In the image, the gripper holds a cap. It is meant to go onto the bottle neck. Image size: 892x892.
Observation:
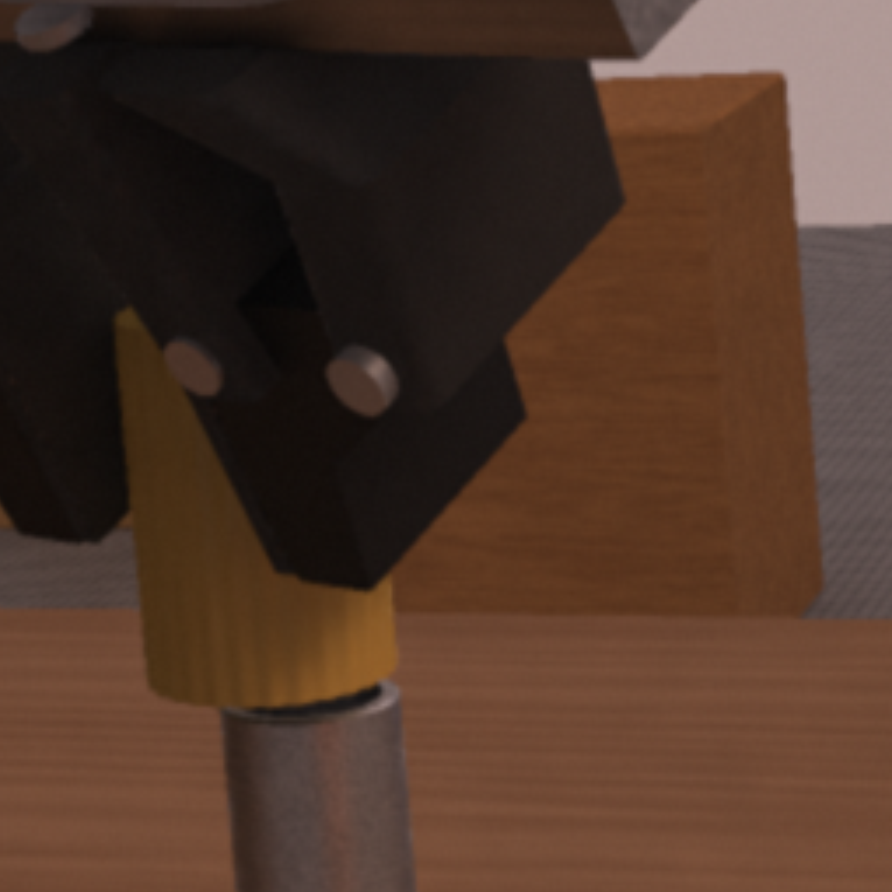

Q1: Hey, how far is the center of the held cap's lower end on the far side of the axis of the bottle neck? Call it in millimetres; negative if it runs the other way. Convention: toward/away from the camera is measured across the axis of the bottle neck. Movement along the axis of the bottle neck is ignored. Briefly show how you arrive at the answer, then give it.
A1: Bottom at (271, 672), bottle neck at (308, 695)
Gap along the axis ≈ 2.7 mm
Pushed straight on, it lands at (275, 708)
Its miss has a component of 10.5 px closer to the camera
Scale that way ≈ 3.75 px/mm
Offset = 10.5 / 3.75 = 2.8 mm
Answer: -2.8
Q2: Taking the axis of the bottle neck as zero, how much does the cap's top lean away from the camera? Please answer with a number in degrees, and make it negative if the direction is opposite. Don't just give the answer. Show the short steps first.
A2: Bottom at (271, 672)
10 mm back along its center line: (260, 538)
If it were straight, that would be at (260, 538)
The difference has a component of 0.0 px closer to the camera
At about 3.23 px/mm, that's 0.0 / 3.23 = 0.0 mm
Its top leans asin(0.0 / 10) = 0° that way
Answer: 0
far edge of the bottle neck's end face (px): (306, 670)
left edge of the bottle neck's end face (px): (218, 702)
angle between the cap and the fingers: 26°
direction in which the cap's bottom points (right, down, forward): [0.09, 0.99, 0.09]
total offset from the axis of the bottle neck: 3.8 mm
